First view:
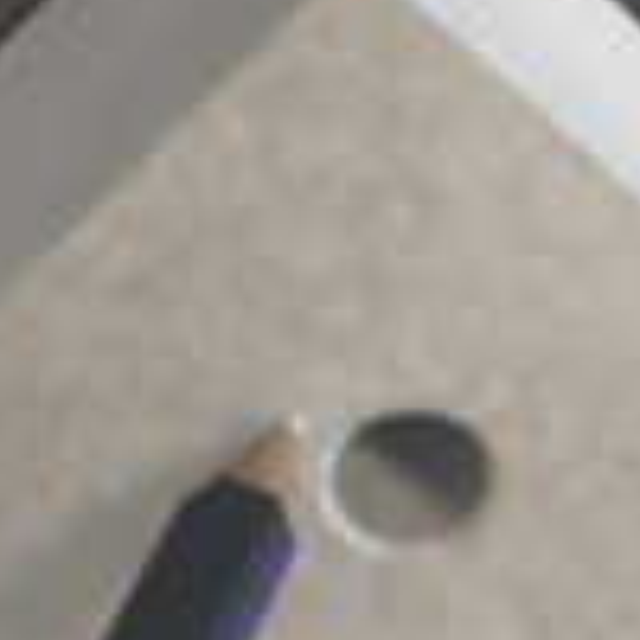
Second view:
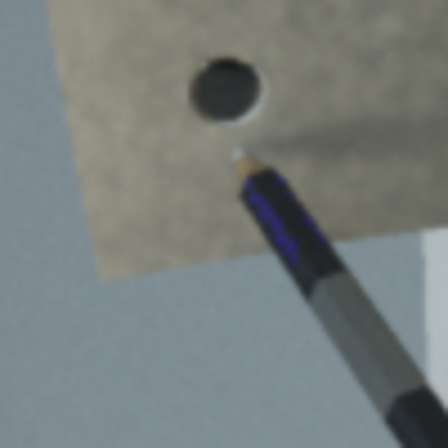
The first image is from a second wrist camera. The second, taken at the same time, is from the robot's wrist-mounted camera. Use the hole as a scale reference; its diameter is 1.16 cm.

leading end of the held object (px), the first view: (299, 412)
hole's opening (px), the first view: (410, 485)
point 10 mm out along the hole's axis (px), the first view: (423, 565)
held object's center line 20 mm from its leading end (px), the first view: (207, 584)
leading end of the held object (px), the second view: (237, 151)
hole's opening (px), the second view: (227, 91)
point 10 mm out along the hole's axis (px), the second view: (225, 109)
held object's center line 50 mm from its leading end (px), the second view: (347, 313)
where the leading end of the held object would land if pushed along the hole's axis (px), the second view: (237, 148)
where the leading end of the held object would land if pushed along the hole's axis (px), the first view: (298, 403)
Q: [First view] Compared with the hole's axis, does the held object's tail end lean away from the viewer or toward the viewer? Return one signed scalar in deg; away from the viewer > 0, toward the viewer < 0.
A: 1
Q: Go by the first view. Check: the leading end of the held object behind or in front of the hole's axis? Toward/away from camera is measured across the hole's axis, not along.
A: in front
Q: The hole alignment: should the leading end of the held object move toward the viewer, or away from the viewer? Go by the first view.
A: away
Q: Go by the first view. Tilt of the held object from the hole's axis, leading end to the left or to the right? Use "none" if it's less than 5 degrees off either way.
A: right
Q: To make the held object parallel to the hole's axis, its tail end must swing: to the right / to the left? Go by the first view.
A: right
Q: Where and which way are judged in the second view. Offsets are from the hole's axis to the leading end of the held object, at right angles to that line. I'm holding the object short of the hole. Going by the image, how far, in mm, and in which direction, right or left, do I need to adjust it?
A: 2 mm, left
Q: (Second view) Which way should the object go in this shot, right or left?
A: It should go left.
